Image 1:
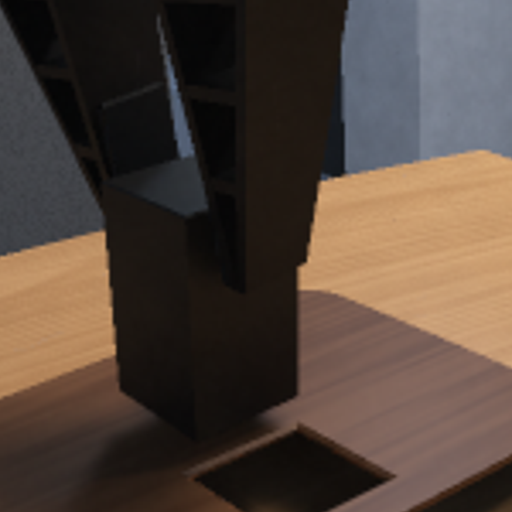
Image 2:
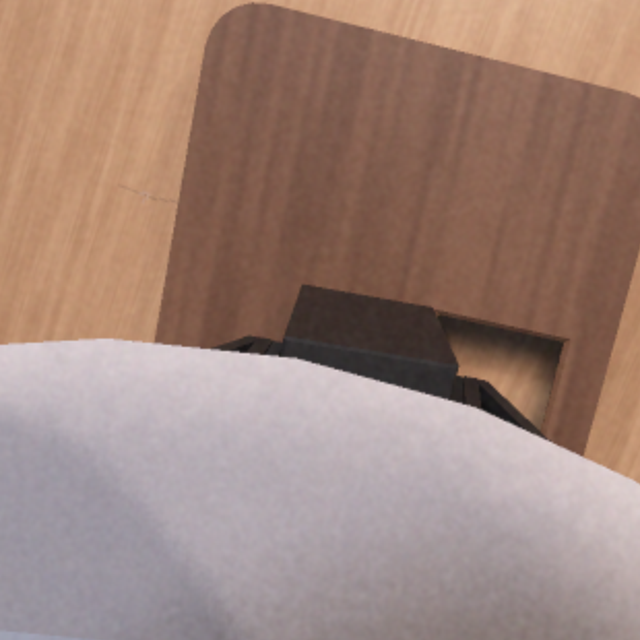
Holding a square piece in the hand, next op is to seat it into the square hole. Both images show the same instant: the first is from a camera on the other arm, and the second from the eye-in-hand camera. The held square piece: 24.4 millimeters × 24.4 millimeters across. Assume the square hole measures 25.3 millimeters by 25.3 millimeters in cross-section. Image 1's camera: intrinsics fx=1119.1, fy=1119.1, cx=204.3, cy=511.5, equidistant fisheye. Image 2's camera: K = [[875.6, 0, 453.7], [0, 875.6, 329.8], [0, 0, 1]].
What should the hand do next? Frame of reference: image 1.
Swing the square piece's rear end 2° left and 3° away from the camera, pivoting on its leading end. Move the square piece 13.7 mm right and 22.5 mm towards the camera. Then guide it straight in.
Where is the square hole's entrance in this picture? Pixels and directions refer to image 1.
[288, 474]
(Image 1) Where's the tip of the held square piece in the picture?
[208, 395]
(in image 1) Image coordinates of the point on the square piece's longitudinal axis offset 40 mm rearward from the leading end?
[199, 198]
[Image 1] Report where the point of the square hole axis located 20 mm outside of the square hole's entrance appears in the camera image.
[283, 372]
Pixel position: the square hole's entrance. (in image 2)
[487, 390]
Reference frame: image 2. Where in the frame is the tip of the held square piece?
[356, 358]
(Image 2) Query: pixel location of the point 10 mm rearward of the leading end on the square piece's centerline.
[356, 372]
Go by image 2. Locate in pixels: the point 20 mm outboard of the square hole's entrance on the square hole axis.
[496, 421]
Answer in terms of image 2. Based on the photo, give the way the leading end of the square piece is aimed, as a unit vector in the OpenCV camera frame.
[-0.11, -0.22, 0.97]
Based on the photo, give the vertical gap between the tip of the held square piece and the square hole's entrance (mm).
5.1 mm
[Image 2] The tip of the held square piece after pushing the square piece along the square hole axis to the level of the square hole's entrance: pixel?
[358, 352]
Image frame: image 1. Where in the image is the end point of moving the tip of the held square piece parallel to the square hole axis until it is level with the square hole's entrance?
[210, 418]
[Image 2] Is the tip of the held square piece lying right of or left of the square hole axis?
left
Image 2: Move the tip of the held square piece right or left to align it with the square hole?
right
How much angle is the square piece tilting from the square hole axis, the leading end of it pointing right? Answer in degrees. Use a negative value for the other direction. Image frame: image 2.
-4
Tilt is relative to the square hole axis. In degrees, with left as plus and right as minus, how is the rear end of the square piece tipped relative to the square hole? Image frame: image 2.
-4°
